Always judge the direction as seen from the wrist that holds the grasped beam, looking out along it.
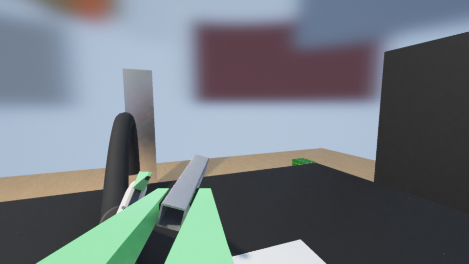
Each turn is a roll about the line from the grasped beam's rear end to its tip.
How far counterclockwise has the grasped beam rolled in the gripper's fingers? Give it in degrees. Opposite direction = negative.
-16
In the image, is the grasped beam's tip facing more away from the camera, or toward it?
Away
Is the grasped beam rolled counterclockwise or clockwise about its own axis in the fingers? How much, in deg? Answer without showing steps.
Clockwise, 16 deg
